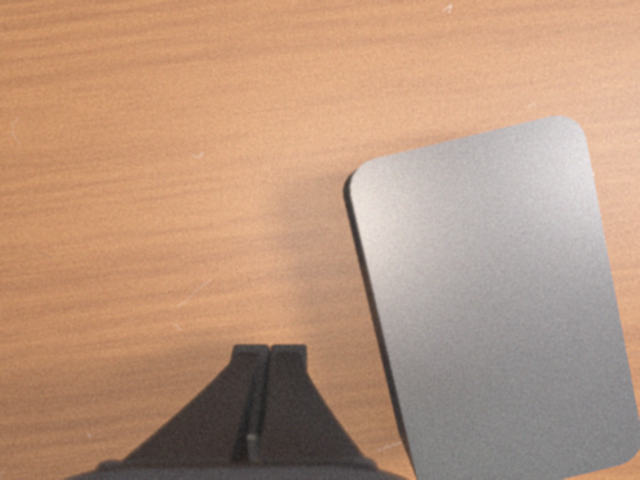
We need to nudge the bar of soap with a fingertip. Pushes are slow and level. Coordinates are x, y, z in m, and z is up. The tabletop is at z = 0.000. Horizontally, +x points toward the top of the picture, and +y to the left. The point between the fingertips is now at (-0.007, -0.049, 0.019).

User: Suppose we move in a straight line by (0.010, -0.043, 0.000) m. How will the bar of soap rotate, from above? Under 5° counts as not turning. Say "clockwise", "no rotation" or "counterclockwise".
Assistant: no rotation

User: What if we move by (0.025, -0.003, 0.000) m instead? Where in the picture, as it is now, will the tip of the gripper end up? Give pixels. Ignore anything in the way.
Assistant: (280, 258)
